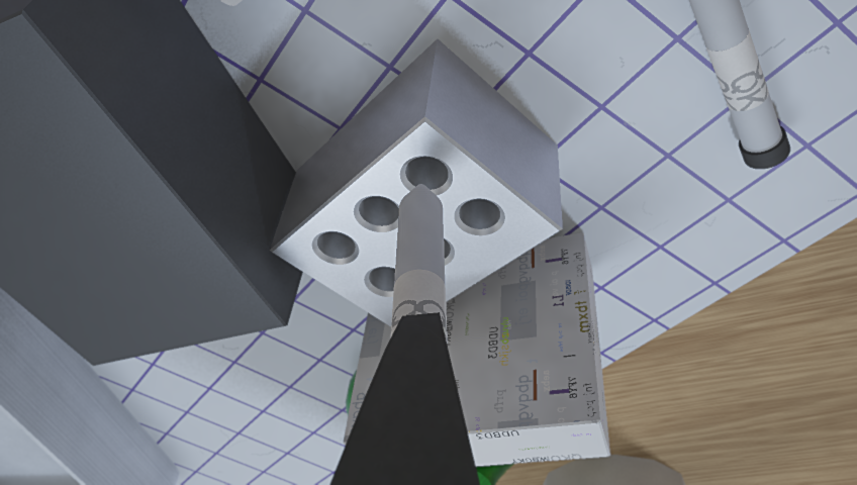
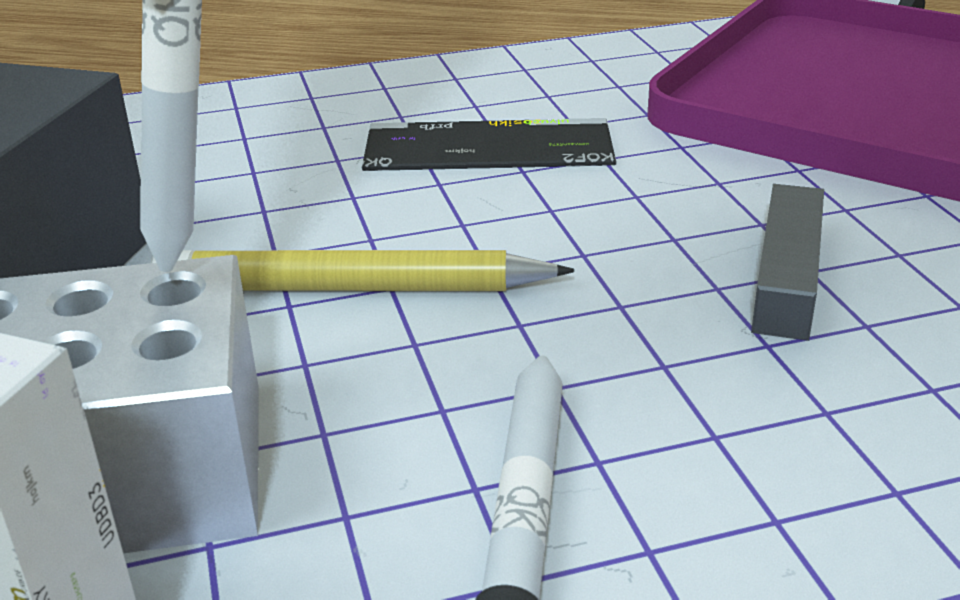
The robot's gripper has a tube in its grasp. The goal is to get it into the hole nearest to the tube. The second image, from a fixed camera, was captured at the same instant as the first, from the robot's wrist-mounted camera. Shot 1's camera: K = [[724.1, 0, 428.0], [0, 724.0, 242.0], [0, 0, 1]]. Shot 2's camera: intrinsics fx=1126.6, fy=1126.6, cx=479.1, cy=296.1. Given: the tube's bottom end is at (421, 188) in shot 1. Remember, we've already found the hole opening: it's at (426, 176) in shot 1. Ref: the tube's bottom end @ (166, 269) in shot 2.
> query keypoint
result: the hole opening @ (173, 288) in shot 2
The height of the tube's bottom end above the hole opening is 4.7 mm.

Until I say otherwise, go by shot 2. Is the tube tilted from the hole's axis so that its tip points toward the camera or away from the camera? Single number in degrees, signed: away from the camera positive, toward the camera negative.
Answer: -1

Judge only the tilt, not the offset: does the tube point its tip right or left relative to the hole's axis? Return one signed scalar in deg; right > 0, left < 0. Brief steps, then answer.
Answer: Tip at (166, 269)
50 mm back along its center line: (171, 42)
If it were straight, that would be at (120, 45)
The difference has a component of 51.3 px right
At about 5.35 px/mm, that's 51.3 / 5.35 = 9.6 mm
Its tail end leans asin(9.6 / 50) = 11° that way, so its tip points left
Final answer: -11

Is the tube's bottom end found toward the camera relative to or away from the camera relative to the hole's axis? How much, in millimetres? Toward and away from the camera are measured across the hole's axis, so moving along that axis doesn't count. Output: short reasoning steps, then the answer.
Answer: Shot 2: tip at (166, 269), hole at (173, 288)
Shot 1: tip at (421, 188), hole at (426, 176)
Let g be the gap along the axis, d the offset away from shot 2's camera, and s the offset to the right in shot 2
s ≈ -0.6 mm
In shot 2 it looks 4.4 mm out along the axis: 0.86 g + 0.51 d = 4.4
In shot 1 it looks -0.9 mm across the axis (right is positive): -0.89 d + 0.45 s = -0.9
Solving: g = 4.7 mm, d = 0.7 mm
Final answer: 0.7 mm away
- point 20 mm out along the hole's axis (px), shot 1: (418, 229)
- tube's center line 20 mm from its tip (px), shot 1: (420, 232)
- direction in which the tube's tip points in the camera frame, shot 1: [0.00, -0.57, 0.82]
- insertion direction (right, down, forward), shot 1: [0.09, -0.70, 0.71]
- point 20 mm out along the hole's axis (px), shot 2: (156, 207)
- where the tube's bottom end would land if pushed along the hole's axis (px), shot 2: (169, 287)
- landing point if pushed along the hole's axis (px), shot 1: (423, 176)

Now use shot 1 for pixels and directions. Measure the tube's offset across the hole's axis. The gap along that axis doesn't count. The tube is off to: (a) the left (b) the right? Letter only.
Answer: a

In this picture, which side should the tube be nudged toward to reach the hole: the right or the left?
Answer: It should be nudged toward the right.
